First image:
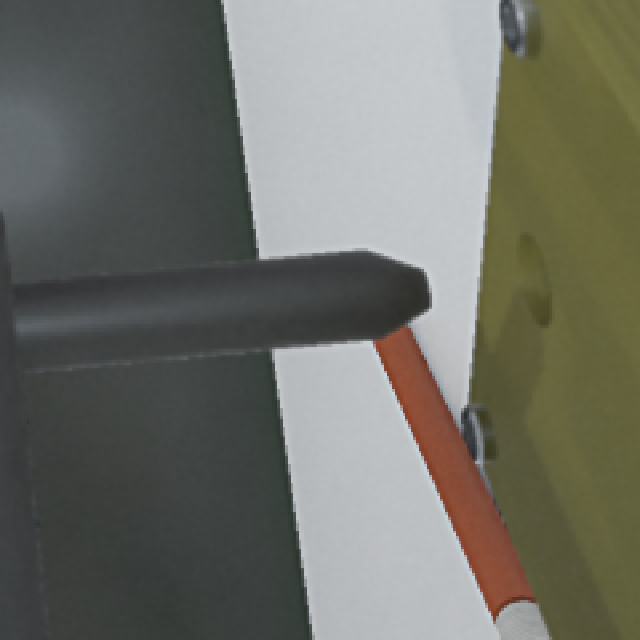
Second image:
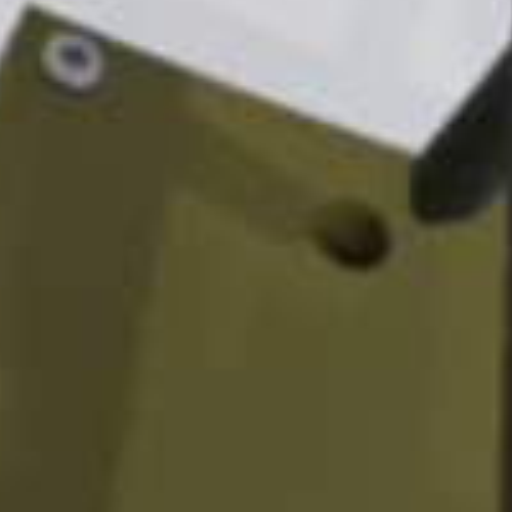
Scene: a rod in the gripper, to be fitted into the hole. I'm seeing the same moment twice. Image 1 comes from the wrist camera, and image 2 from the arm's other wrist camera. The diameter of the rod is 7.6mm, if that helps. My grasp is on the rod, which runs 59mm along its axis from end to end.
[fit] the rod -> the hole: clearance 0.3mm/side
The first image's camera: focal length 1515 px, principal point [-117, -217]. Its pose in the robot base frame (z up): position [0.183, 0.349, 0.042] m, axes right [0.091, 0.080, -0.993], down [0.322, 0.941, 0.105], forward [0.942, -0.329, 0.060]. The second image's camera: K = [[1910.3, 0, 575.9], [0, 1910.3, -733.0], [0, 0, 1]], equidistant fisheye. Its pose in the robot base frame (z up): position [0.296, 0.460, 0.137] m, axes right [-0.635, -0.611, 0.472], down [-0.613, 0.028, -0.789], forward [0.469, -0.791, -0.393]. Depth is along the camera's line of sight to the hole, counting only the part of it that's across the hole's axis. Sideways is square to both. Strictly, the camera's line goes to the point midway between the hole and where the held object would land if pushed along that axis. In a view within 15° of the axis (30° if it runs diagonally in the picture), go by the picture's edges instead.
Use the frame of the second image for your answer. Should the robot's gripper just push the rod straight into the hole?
Not yet. Move the rod 3.8 mm left and 1.0 mm farther from the camera. Then slide it straight in.
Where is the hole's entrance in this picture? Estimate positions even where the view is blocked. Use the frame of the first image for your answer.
[534, 279]
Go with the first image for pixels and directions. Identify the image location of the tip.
[425, 289]
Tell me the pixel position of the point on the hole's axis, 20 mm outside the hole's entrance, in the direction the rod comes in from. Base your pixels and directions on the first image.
[308, 298]
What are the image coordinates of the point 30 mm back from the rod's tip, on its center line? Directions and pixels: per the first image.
[81, 321]
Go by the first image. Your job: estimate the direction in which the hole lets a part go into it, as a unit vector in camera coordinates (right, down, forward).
[0.99, -0.11, -0.06]
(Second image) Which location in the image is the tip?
[426, 210]
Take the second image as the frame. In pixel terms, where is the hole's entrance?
[350, 232]
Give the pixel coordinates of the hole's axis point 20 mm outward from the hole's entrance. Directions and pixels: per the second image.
[445, 120]
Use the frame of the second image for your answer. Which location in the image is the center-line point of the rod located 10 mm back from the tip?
[476, 152]
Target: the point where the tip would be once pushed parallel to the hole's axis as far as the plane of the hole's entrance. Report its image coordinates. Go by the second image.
[377, 265]
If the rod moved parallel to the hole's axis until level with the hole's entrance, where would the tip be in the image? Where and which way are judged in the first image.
[548, 278]
